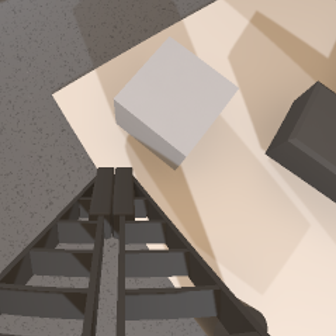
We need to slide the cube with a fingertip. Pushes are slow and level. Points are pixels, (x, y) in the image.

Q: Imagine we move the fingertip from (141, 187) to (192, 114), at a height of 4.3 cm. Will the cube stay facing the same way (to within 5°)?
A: No.
